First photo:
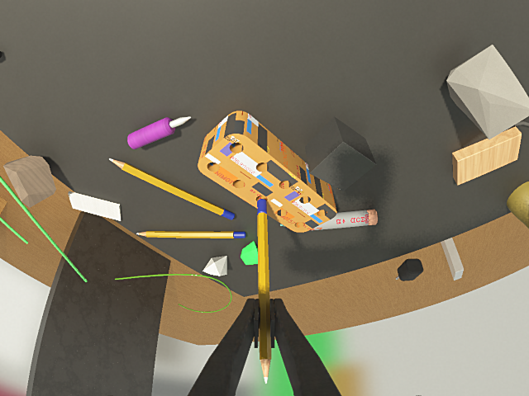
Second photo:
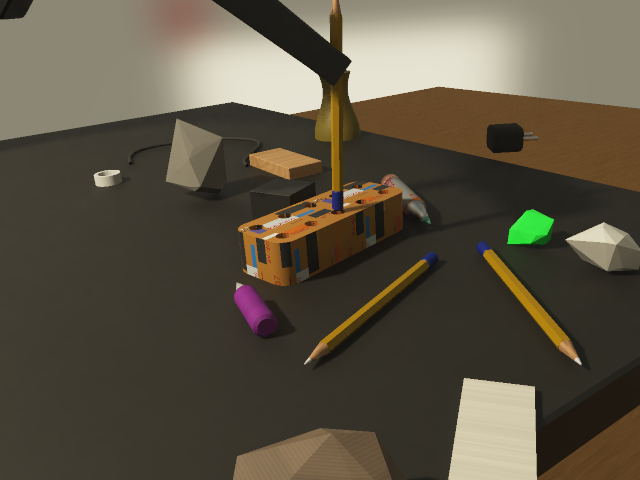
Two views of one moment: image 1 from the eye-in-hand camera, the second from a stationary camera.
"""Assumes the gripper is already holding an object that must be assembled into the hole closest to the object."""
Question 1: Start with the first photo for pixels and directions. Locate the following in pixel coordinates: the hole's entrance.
(261, 199)

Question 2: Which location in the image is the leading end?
(261, 200)

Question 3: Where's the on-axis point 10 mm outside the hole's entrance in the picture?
(261, 208)

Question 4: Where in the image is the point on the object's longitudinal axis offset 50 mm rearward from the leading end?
(263, 256)

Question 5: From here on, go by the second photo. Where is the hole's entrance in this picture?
(338, 212)

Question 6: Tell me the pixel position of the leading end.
(337, 209)

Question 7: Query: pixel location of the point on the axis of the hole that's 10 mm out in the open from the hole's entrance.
(337, 198)

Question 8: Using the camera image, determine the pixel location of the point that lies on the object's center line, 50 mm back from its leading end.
(337, 135)

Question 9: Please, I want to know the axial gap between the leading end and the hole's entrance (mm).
2 mm

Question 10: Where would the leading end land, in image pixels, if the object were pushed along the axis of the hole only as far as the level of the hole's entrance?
(338, 212)

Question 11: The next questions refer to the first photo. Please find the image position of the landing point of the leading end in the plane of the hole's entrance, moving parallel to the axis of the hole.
(261, 199)

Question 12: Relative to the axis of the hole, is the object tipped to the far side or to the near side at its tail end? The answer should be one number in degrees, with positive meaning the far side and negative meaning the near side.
3

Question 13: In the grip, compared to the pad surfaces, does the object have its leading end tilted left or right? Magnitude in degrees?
Left, 1 degree

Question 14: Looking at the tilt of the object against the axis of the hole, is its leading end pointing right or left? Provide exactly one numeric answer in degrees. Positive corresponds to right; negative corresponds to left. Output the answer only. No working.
-1

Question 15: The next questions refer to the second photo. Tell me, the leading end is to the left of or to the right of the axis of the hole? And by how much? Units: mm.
0 mm

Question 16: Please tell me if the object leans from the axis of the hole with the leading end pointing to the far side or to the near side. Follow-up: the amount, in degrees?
Near side, 1 degree
